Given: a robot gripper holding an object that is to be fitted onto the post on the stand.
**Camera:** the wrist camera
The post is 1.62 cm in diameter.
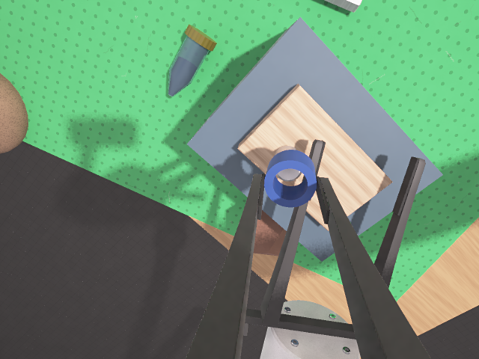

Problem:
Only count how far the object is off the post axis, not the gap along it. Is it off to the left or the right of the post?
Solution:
right

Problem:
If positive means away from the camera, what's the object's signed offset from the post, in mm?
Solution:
-4 mm

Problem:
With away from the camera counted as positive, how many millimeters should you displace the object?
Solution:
4 mm

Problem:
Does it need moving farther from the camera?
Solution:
Yes.

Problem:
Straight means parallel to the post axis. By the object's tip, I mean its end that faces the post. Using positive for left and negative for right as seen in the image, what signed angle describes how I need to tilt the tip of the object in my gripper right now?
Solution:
5°

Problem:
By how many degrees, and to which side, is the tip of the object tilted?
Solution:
5° to the right
